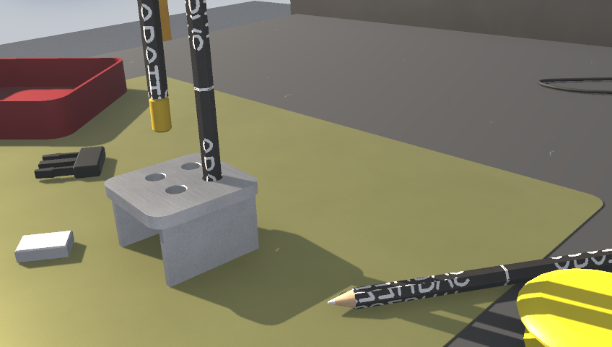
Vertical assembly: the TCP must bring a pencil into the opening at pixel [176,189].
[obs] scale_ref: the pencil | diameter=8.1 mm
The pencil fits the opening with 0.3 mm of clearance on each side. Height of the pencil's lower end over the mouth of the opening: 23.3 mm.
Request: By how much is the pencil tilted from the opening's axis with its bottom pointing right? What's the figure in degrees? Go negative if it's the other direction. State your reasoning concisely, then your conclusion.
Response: Bottom at [162, 130]
30 mm back along its center line: [154, 59]
If it were straight, that would be at [153, 60]
The difference has a component of 1.2 px right
At about 2.53 px/mm, that's 1.2 / 2.53 = 0.5 mm
Its top leans asin(0.5 / 30) = 1° that way, so its bottom points left
Final answer: -1

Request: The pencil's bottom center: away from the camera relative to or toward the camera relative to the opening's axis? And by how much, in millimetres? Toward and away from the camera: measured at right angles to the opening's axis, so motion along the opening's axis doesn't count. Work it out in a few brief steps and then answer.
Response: Bottom at [162, 130], opening at [176, 189]
Gap along the axis ≈ 23.3 mm
Pushed straight in, it lands at [168, 180]
Its miss has a component of 9.5 px away from the camera
Scale that way ≈ 0.92 px/mm
Offset = 9.5 / 0.92 = 10.3 mm
Final answer: 10.3 mm away
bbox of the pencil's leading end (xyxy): [155, 128, 169, 132]
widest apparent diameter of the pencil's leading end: 15 px
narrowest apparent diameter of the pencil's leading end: 4 px
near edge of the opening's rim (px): [176, 193]
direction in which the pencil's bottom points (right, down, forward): [0.02, 0.93, 0.38]
